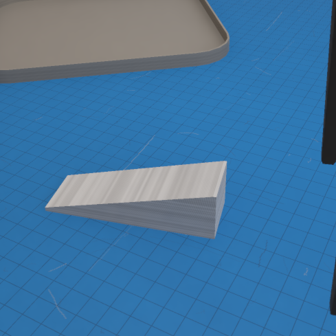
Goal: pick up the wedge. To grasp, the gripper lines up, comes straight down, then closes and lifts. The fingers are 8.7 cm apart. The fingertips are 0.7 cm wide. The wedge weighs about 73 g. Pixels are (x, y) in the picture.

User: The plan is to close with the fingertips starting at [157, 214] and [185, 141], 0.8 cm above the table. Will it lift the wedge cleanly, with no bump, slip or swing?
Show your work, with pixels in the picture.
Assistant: Way in: a finger hits the wedge at [158, 199].
Answer: No.
